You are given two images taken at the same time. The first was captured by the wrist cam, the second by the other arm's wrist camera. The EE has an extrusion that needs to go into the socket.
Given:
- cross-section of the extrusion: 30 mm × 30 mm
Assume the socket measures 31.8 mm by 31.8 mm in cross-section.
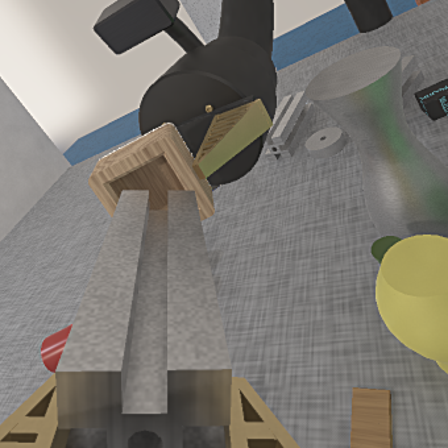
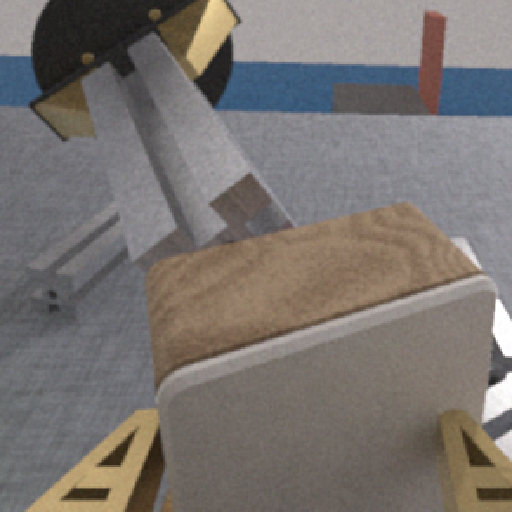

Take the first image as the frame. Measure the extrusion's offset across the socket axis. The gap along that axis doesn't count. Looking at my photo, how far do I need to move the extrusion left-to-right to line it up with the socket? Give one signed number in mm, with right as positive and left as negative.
-5 mm
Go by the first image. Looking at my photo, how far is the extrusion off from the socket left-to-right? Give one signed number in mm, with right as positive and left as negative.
+5 mm
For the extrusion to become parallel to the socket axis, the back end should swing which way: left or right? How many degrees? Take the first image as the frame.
Left, 1.1°
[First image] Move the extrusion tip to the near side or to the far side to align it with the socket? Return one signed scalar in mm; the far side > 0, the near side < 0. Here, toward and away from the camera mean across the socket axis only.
4
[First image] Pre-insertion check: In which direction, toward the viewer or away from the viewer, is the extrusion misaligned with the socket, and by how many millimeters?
Toward the viewer, 4 mm
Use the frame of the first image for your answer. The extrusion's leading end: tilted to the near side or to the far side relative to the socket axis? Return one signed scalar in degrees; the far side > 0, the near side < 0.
9.8
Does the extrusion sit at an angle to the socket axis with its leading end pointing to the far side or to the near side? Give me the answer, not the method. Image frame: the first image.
Far side
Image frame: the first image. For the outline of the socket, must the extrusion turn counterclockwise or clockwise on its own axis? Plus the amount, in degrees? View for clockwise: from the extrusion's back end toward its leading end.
Counterclockwise, 29.8°
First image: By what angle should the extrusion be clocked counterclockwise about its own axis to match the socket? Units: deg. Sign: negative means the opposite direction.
29.8
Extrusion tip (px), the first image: (158, 224)
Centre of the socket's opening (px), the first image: (152, 196)
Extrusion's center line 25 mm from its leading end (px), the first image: (156, 252)
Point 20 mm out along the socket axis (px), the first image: (148, 218)
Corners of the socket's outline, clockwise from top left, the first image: (108, 185), (163, 156), (195, 207), (141, 234)
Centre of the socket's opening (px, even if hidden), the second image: (298, 341)
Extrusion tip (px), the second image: (229, 252)
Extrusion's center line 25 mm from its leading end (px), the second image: (198, 192)
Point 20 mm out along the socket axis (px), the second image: (269, 275)
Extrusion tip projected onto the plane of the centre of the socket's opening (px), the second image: (264, 351)
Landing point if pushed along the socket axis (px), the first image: (162, 190)
